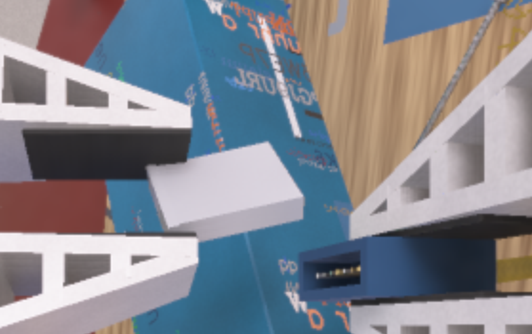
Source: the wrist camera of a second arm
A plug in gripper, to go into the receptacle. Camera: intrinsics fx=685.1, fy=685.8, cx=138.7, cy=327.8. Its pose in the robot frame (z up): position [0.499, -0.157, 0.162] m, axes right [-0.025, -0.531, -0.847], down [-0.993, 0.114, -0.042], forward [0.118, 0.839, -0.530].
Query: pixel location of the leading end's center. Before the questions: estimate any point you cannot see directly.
(285, 178)
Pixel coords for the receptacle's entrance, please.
(329, 272)
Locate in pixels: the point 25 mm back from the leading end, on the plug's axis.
(159, 206)
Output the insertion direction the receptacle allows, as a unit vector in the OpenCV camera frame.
[0.98, 0.00, 0.21]
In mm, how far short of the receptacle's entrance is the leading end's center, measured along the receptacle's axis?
3.5 mm
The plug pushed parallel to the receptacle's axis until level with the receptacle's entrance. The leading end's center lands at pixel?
(302, 179)
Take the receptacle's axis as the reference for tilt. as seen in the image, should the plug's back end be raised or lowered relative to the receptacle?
it should be raised.
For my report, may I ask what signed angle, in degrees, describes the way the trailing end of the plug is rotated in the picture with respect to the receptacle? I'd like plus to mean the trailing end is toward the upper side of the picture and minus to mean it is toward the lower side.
-14°
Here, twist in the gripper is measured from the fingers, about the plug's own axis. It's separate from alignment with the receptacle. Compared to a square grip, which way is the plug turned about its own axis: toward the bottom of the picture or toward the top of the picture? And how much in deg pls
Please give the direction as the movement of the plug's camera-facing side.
Up, 29°
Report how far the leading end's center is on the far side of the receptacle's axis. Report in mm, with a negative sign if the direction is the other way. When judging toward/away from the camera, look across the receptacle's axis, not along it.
13.8
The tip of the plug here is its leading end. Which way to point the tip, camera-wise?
Away from the camera.
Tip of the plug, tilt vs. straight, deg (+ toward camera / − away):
8°
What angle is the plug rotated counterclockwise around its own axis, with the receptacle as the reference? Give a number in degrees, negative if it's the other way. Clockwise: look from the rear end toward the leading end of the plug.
-43
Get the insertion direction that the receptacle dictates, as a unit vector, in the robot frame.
[0.00, -0.34, -0.94]
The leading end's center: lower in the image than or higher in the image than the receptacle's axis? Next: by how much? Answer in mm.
Higher, 16.9 mm
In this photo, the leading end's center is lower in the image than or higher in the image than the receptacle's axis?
Higher
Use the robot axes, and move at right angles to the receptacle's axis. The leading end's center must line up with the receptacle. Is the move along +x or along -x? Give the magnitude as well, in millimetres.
-x, 20.0 mm
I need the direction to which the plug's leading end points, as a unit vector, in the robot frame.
[0.20, -0.52, -0.83]
